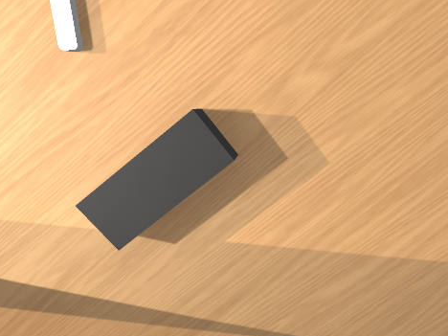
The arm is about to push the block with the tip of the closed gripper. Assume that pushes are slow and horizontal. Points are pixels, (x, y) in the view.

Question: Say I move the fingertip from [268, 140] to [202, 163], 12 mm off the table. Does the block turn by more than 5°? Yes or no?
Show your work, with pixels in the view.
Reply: In the view, it goes mostly left.
The center of mass is at [160, 179].
The push's line passes through the center of mass.
Pushing left, through the center of mass, slides it with almost no turn.
Answer: No
